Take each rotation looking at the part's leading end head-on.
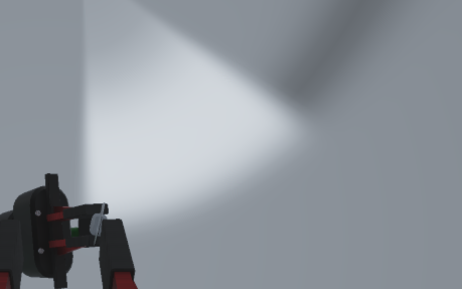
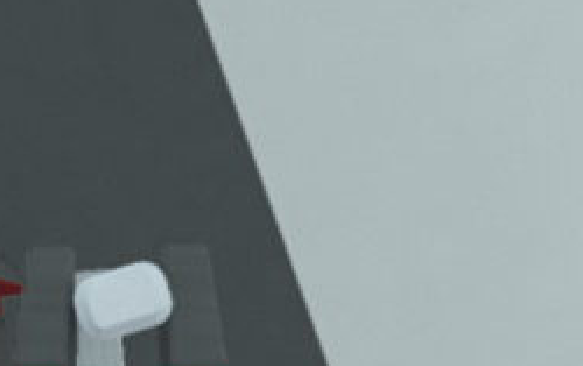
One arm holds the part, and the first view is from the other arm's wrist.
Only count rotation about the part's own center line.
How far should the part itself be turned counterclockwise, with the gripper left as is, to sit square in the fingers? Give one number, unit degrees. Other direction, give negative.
17
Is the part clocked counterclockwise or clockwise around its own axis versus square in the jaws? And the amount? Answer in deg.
Clockwise, 17°
